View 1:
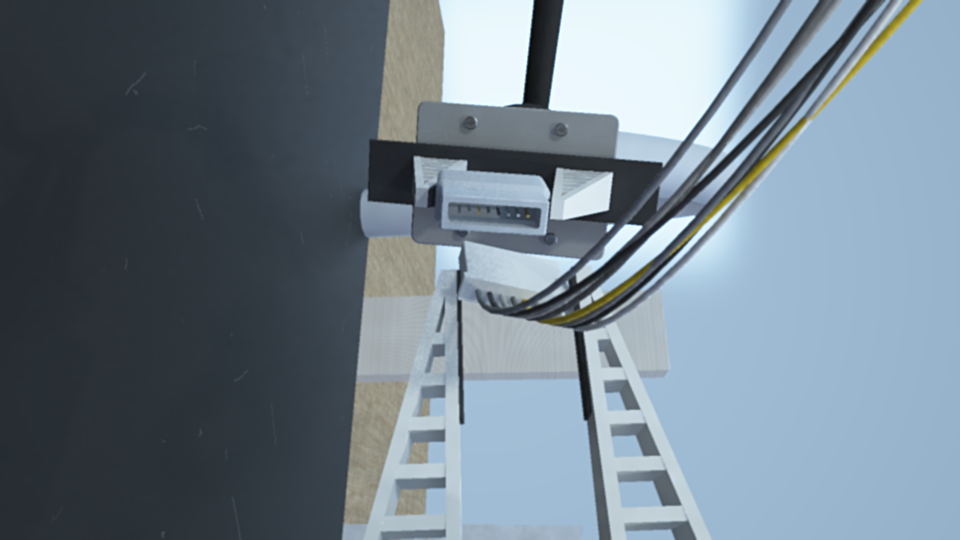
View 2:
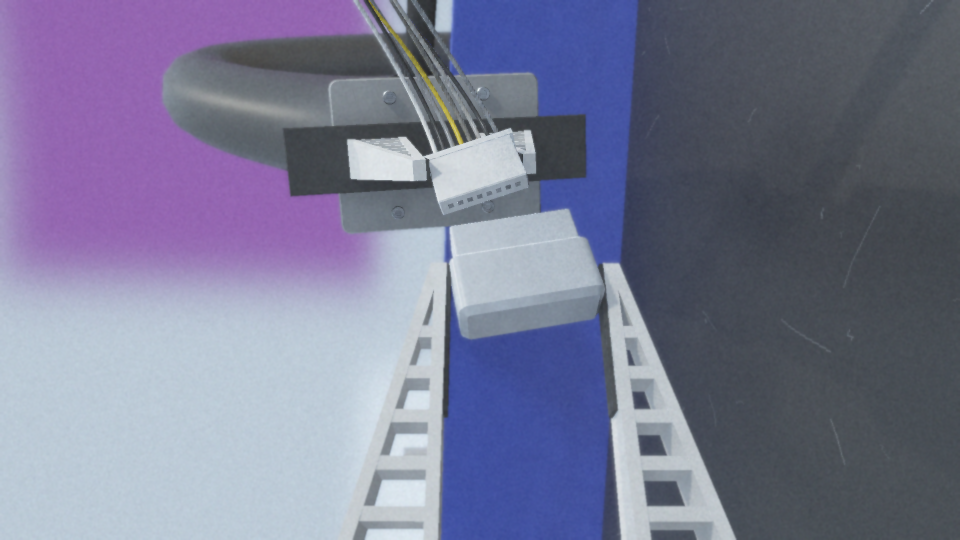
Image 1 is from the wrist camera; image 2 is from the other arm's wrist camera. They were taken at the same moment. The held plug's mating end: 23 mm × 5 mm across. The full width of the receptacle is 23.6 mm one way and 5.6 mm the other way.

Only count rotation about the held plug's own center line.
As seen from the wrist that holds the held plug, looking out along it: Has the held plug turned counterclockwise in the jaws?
no
